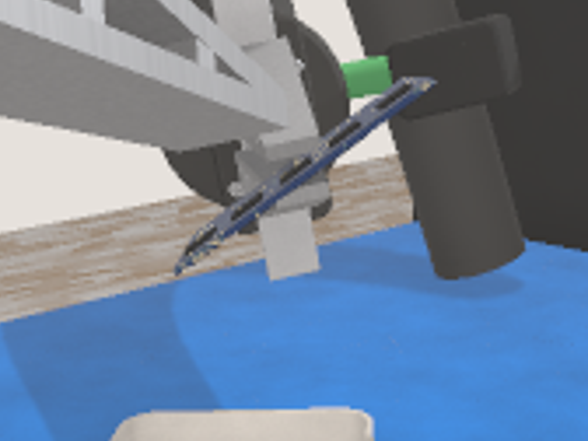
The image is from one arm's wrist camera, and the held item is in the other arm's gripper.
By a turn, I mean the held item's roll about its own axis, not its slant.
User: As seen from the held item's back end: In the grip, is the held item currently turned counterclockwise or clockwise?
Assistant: Clockwise
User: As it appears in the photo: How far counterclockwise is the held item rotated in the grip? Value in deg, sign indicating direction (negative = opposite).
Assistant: 25
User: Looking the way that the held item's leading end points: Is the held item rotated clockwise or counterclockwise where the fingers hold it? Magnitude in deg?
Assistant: Clockwise, 25 degrees
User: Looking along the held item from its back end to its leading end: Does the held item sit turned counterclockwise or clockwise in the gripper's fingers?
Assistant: Clockwise
